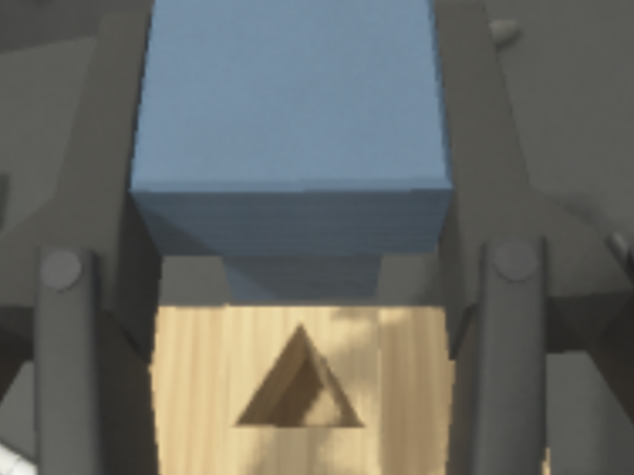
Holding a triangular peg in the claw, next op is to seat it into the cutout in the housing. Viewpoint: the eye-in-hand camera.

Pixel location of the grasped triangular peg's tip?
(304, 261)
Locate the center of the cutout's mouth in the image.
(299, 390)
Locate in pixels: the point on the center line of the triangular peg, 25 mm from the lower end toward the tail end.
(300, 208)
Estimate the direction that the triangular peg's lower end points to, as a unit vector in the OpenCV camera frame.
[-0.02, 0.57, 0.82]
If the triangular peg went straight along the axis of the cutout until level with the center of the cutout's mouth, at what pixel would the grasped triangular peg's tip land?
(311, 322)
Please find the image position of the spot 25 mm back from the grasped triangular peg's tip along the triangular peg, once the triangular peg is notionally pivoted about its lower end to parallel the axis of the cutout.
(297, 207)
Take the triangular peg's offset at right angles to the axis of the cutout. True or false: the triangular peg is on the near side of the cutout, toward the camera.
False
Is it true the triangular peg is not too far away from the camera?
No
